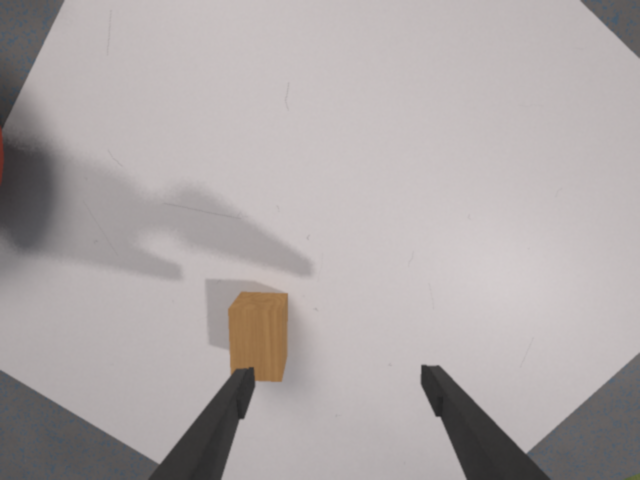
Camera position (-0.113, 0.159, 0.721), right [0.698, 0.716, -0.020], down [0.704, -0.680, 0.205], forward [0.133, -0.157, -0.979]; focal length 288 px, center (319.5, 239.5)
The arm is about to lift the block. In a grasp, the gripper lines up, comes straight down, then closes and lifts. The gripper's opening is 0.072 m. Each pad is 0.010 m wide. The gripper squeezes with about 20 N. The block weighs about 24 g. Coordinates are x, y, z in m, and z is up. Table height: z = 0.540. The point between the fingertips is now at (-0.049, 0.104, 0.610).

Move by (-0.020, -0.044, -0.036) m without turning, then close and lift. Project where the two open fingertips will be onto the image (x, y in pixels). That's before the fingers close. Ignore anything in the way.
(193, 357) and (318, 355)

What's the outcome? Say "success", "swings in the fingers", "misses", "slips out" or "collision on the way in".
misses

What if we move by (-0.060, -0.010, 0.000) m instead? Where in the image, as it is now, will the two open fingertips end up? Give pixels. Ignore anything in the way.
(133, 297) and (306, 293)

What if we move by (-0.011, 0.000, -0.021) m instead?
(248, 334) and (392, 332)

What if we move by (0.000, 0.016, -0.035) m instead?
(290, 316) and (422, 313)

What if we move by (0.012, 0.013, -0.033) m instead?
(301, 335) and (433, 332)
